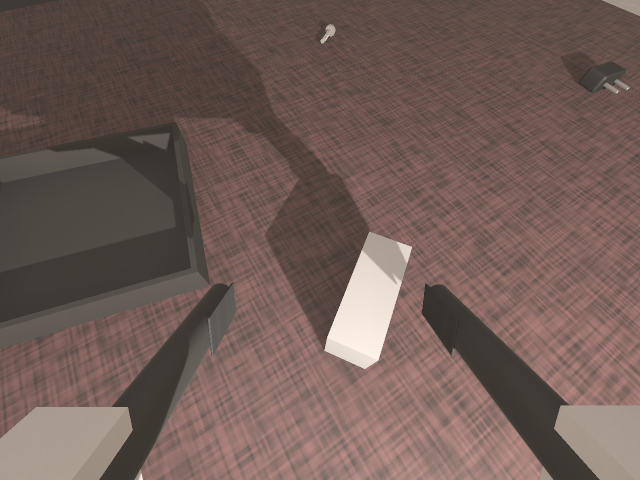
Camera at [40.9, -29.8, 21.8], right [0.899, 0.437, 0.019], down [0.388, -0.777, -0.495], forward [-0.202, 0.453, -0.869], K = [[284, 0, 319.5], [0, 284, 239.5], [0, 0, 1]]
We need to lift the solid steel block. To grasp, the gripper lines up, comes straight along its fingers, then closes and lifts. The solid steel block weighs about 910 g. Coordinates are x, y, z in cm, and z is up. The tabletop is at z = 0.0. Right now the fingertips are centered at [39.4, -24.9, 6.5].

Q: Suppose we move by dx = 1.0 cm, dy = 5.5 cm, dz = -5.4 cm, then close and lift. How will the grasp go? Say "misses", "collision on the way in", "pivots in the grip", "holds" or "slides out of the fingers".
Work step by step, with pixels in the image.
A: Open fingertips: [300, 264] and [431, 265]
Their height above the table: 1.1 cm
Way in: clear.
The fingers overlap it by 6.2 cm from their tips.
Width at the pads: 4.9 cm
Once gripped, the pads press on it head-on.
Weight: about 910 g
Center of mass: [367, 300]
The pads can hold that.
Answer: holds

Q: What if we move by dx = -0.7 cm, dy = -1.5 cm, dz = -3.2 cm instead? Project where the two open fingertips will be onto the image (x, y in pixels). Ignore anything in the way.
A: [223, 329] and [389, 330]

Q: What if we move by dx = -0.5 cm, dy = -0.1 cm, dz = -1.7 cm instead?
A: [234, 305] and [406, 306]

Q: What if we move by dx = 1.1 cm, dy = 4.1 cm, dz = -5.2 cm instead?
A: [293, 279] and [428, 279]

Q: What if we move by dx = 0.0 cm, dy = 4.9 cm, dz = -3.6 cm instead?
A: [284, 255] and [425, 256]
